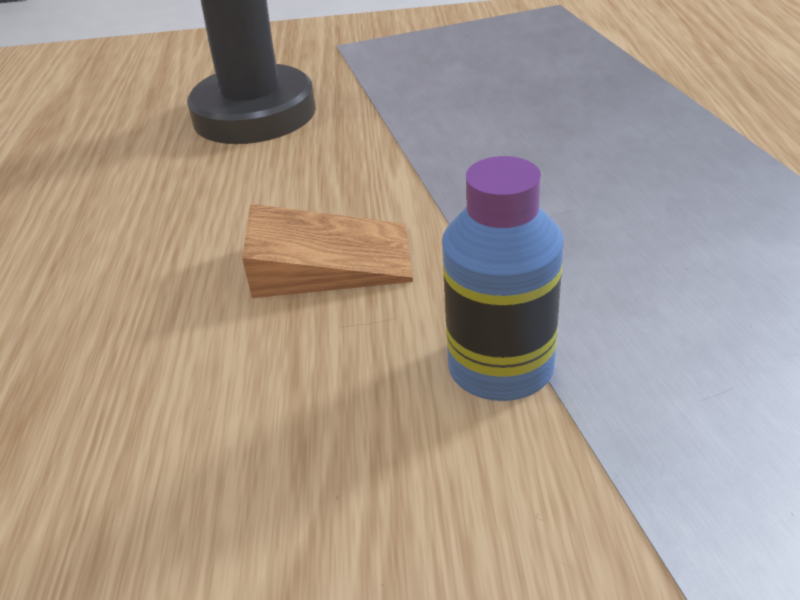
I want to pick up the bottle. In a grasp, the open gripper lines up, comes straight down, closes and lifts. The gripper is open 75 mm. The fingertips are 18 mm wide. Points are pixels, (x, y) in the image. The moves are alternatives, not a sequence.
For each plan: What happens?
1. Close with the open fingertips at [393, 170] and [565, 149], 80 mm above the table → The fingers miss it, and close on air.
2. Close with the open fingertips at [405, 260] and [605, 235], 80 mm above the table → A finger catches its edge, and pushes it aside.
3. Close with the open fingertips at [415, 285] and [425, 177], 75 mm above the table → The fingers miss it, and close on air.
